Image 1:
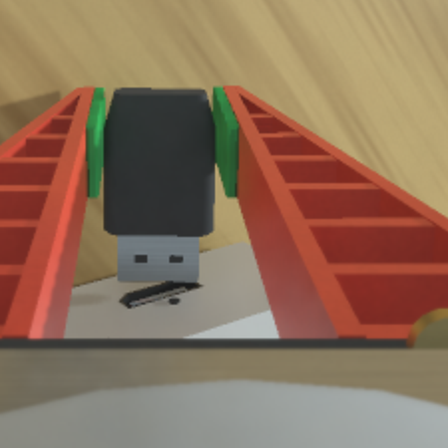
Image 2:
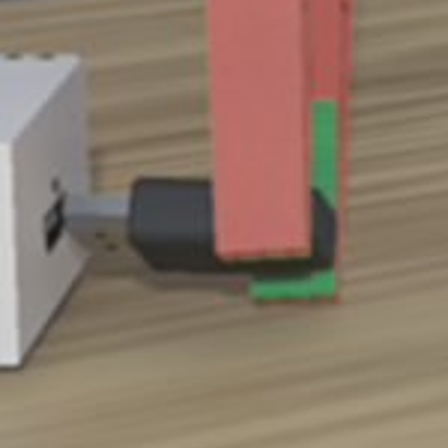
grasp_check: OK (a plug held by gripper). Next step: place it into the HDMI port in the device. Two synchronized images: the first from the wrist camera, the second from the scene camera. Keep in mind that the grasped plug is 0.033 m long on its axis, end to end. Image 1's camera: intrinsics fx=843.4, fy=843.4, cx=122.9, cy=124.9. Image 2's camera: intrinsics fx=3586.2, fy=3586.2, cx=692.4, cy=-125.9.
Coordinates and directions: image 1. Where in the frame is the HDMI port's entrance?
[158, 291]
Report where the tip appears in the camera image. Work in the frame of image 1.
[157, 277]
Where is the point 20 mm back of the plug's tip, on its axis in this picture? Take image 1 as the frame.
[159, 167]
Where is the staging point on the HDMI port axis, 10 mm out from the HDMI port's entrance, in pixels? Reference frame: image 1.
[155, 238]
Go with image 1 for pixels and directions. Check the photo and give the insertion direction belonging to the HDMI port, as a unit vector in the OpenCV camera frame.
[0.06, 0.97, 0.22]
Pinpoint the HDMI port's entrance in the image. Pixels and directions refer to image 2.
[55, 223]
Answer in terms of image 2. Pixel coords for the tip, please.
[75, 224]
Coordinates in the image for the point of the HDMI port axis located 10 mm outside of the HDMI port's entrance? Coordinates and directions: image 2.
[131, 223]
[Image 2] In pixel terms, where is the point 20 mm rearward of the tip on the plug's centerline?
[226, 226]
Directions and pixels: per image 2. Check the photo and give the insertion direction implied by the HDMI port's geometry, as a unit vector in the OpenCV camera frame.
[-1.00, 0.00, 0.01]
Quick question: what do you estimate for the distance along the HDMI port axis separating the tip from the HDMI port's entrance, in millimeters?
3
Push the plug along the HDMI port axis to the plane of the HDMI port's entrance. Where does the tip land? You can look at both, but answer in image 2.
[55, 224]
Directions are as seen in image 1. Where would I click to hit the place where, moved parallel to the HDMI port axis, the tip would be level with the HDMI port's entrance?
[158, 291]
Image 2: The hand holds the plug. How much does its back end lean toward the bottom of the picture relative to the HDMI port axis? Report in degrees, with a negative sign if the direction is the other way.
1
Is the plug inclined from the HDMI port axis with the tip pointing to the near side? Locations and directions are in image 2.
no
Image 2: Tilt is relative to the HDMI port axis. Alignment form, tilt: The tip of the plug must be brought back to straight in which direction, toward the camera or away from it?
The tip must be brought back 4° toward the camera.
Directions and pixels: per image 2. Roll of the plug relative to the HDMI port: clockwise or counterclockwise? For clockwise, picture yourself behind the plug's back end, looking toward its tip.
clockwise
